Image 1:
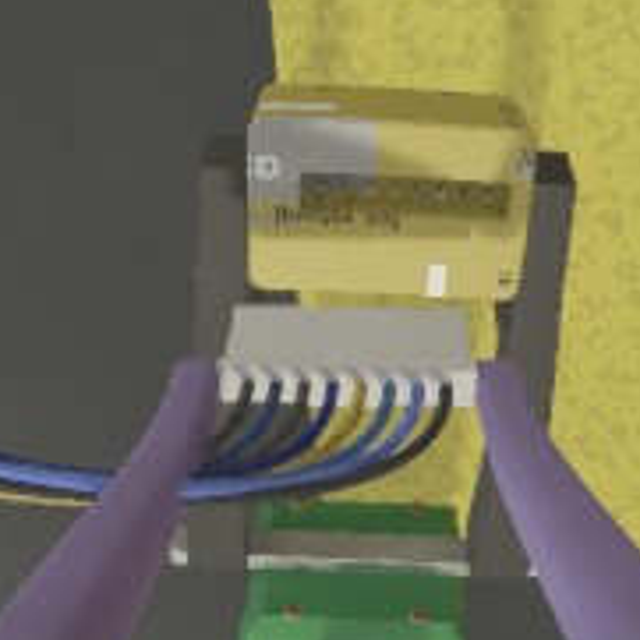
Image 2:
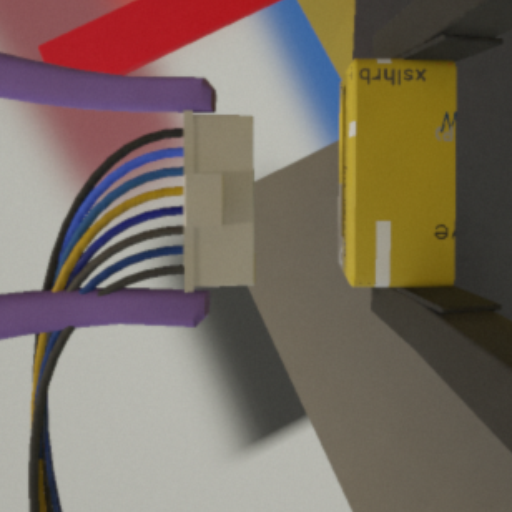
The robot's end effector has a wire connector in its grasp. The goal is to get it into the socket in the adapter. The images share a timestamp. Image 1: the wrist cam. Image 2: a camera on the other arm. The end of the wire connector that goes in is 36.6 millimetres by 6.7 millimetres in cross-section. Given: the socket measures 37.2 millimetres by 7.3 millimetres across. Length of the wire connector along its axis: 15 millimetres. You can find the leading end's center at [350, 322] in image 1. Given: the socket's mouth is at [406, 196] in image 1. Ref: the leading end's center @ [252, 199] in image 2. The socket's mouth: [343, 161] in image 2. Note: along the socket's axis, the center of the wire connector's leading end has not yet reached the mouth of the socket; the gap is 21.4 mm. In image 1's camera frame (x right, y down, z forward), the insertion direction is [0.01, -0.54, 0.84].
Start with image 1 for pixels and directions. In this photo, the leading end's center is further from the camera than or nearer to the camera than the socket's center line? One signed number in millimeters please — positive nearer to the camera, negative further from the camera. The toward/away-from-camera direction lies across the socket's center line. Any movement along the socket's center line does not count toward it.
-12.8

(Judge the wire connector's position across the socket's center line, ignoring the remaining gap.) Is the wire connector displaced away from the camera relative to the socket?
Yes

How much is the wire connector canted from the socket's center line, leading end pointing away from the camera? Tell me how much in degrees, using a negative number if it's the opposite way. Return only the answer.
-10

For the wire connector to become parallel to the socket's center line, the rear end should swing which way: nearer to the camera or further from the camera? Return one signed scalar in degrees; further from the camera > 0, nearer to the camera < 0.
-10

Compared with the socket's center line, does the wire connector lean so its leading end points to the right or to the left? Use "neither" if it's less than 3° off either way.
neither

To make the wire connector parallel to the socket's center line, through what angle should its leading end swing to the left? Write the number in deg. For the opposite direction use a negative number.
2

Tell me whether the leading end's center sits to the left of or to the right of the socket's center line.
left

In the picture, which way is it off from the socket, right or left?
left
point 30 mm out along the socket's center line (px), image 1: [414, 272]
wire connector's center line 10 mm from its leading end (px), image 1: [348, 364]
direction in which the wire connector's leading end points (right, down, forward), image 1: [0.04, -0.68, 0.73]
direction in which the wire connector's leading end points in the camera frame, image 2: [0.98, 0.00, 0.22]
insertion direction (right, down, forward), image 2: [1.00, 0.01, 0.04]
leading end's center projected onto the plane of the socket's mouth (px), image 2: [349, 200]
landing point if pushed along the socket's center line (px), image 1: [351, 264]
